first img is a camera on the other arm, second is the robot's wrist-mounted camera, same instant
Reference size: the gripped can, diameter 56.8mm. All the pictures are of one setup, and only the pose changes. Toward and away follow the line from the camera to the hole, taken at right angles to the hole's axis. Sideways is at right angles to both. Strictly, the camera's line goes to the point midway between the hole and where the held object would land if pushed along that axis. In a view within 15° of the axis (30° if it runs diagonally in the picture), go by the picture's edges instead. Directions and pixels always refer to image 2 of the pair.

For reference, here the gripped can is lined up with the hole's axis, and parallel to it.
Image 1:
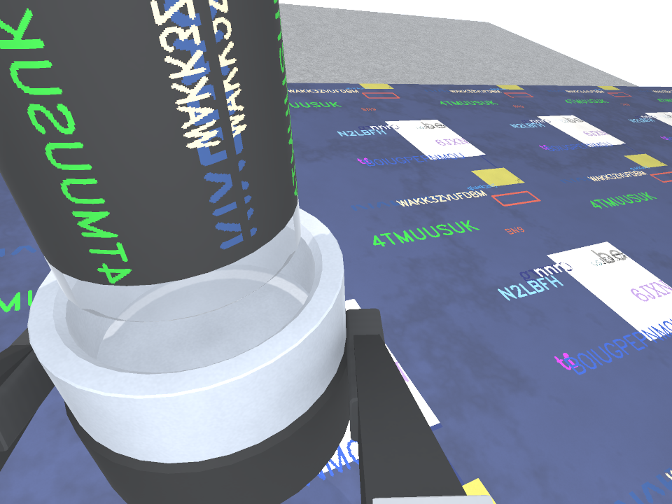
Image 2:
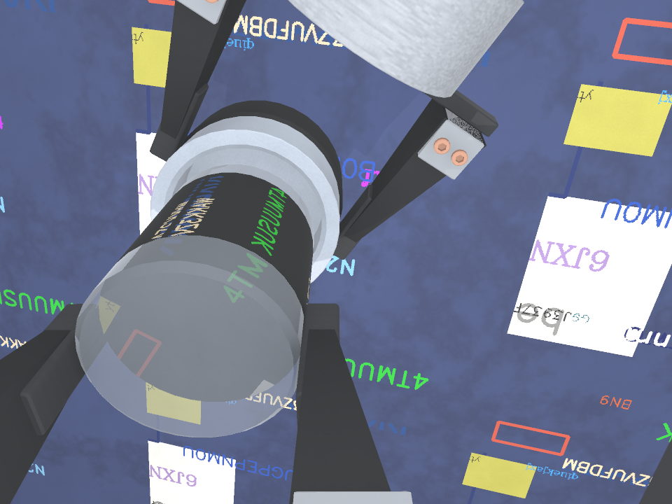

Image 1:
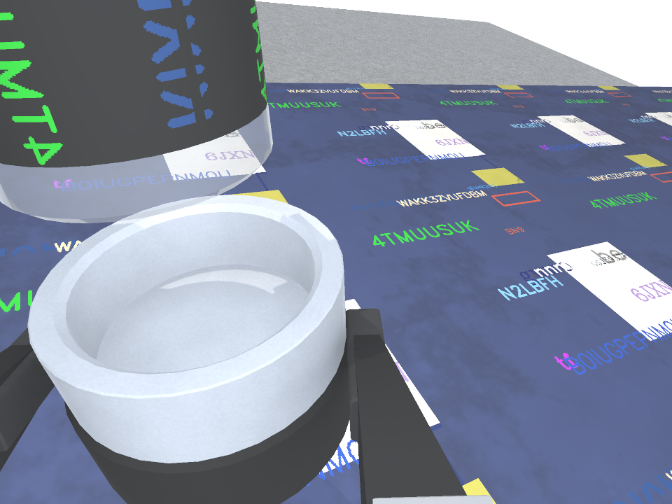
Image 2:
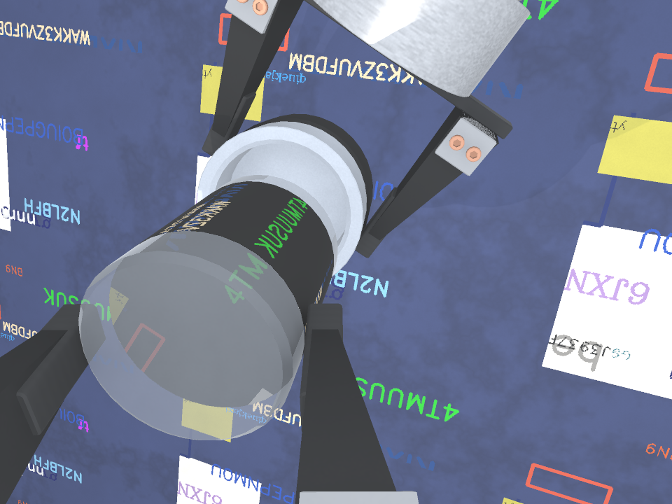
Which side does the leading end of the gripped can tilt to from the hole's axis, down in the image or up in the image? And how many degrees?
3 degrees up
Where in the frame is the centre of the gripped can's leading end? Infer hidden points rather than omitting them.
(267, 244)
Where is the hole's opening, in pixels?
(278, 214)
